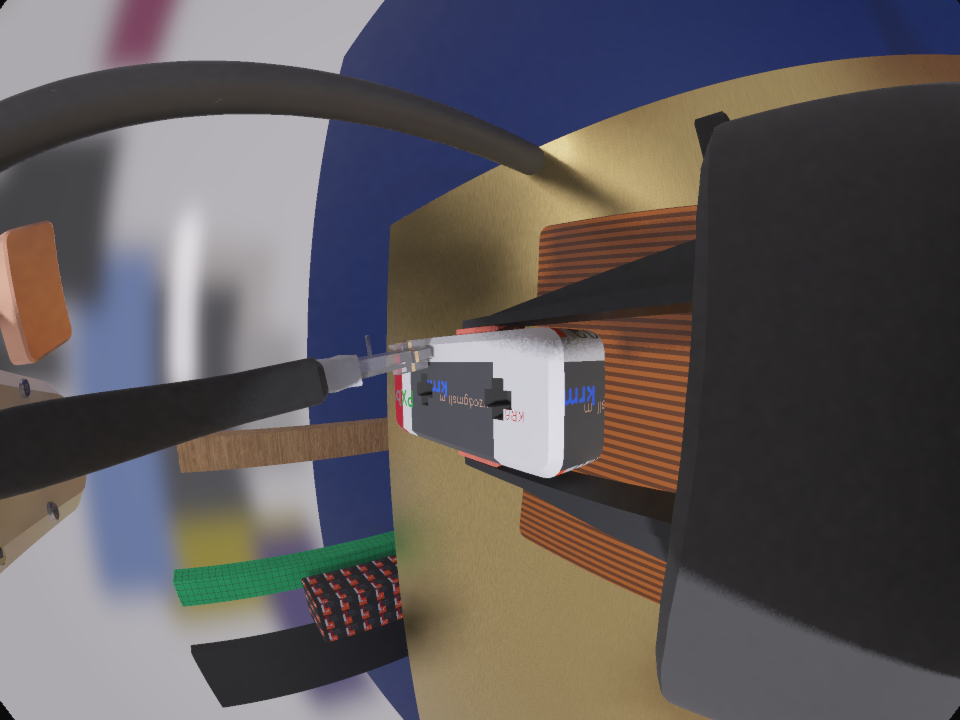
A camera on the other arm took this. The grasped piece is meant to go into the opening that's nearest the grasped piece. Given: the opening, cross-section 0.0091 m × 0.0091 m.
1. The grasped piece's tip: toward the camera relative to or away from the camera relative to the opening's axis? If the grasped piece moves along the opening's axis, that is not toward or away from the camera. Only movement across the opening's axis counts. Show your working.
Tip at (423, 353), opening at (424, 389)
Gap along the axis ≈ 1.8 mm
Pushed straight in, it lands at (429, 353)
Its miss has a component of 6.1 px toward the camera
Scale that way ≈ 1.71 px/mm
Offset = 6.1 / 1.71 = 3.6 mm
So: toward
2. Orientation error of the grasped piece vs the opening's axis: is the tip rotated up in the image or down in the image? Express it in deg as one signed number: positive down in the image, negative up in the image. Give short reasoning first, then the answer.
Tip at (423, 353)
20 mm back along its center line: (359, 367)
If it were straight, that would be at (355, 353)
The difference has a component of 14.0 px down in the image
At about 3.99 px/mm, that's 14.0 / 3.99 = 3.5 mm
Its back end leans asin(3.5 / 20) = 10° that way, so its tip points up in the image
So: -10
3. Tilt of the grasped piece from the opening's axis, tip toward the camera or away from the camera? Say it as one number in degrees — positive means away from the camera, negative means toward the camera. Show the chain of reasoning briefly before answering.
If it were straight, the grasped piece would be seen about 61° from end-on
It's seen about 56° from end-on
Its back end leans 61 - 56 = 5° toward the camera, so its tip points away from the camera
So: 5
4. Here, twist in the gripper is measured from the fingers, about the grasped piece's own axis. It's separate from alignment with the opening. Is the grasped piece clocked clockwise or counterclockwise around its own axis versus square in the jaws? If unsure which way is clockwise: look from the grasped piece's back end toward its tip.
clockwise
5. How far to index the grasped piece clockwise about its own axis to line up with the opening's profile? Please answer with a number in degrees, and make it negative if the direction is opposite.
-1
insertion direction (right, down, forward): [0.79, -0.01, 0.61]
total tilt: 11 deg
